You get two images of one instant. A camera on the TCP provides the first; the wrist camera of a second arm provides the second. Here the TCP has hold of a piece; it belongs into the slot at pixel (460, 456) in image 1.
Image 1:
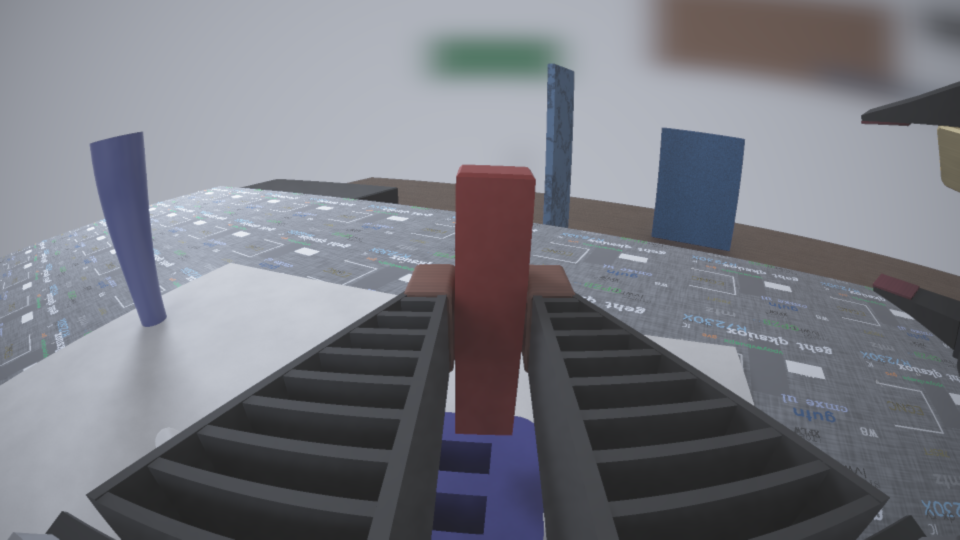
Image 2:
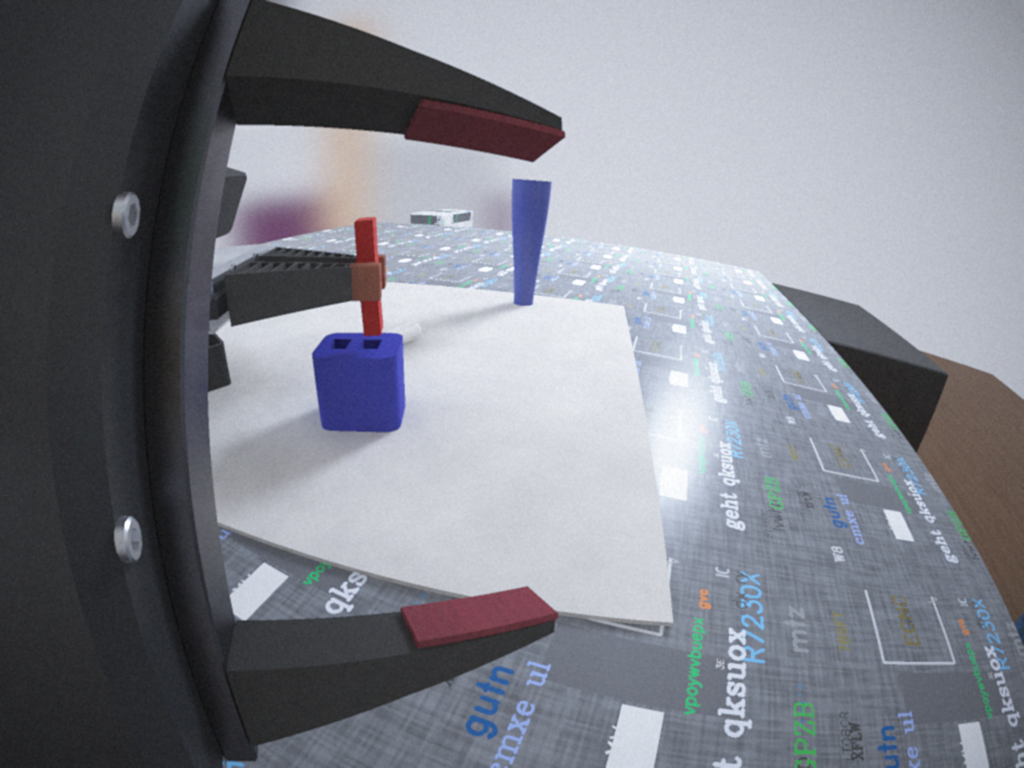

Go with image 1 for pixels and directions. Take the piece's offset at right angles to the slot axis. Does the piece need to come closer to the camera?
Yes.
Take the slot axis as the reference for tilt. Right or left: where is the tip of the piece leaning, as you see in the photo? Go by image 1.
left
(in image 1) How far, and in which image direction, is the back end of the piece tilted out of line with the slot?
2° to the right
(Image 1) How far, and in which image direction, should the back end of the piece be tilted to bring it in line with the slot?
2° to the left
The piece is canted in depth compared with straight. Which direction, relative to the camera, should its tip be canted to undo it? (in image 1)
Toward the camera
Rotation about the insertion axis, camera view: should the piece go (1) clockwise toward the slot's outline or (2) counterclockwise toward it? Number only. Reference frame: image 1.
1
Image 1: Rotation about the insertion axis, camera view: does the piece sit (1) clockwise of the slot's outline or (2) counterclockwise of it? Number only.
2
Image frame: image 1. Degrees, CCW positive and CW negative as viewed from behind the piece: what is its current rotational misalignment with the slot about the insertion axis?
4°
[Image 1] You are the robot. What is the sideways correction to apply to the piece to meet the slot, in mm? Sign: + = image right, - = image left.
-6.2 mm
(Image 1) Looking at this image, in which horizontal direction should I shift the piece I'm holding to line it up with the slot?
To the left.
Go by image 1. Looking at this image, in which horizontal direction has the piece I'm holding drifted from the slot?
To the right.
